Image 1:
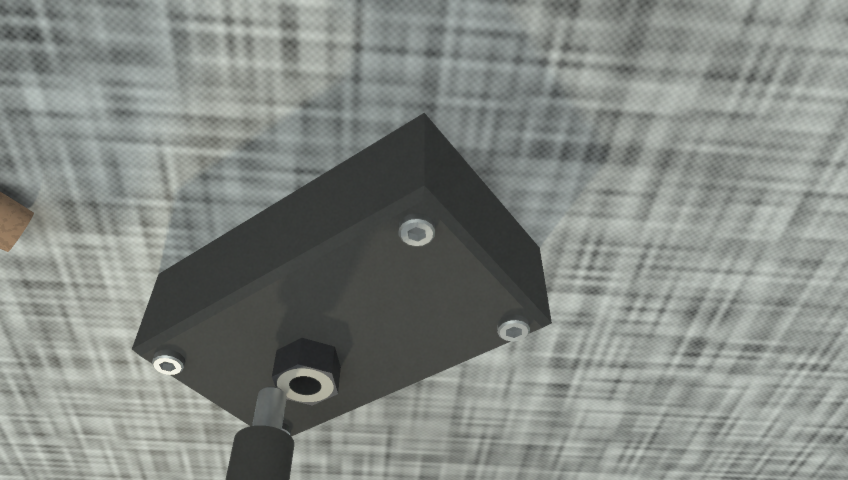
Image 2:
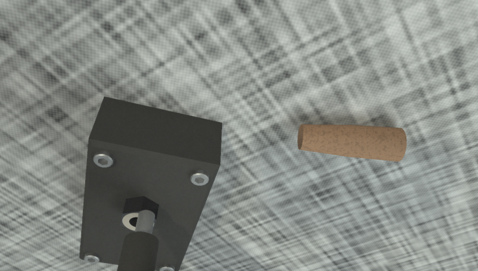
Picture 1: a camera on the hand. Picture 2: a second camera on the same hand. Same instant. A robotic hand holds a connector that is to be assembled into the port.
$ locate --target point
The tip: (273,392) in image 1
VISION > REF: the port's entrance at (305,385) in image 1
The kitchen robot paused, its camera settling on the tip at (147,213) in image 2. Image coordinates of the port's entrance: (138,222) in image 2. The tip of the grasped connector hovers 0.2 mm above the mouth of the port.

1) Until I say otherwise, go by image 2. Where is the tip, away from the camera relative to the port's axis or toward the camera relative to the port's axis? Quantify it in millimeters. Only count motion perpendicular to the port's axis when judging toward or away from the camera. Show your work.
Image 2: tip at (147,213), port at (138,222)
Image 1: tip at (273,392), port at (305,385)
Let g be the gap along the axis, d the offset away from image 2's camera, and s the offset to the right in image 2
s ≈ 2.3 mm
In image 2 it looks -3.4 mm out along the axis: 0.83 g + 0.56 d - 0.01 s = -3.4
In image 1 it looks 1.9 mm out along the axis: 0.82 g - 0.43 d - 0.39 s = 1.9
Solving: g = 0.1 mm, d = -6.2 mm
Final answer: 6.2 mm toward
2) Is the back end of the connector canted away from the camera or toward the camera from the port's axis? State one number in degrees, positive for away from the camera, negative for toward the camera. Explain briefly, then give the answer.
If it were straight, the connector would be seen about 55° from end-on
It's seen about 55° from end-on
Its back end leans 55 - 55 = 0°
Final answer: 0
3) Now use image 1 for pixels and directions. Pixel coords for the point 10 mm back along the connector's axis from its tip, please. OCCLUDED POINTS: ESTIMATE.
(265,437)
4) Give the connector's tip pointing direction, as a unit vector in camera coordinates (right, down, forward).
[0.00, -0.69, 0.73]
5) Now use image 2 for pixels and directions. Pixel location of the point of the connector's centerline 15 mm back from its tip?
(139,252)
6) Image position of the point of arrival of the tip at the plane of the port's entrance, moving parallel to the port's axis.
(147,212)
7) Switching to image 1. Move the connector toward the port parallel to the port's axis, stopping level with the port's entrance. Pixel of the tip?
(273,391)
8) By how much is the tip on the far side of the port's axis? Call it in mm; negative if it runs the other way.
3.3
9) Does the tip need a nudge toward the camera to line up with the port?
Yes
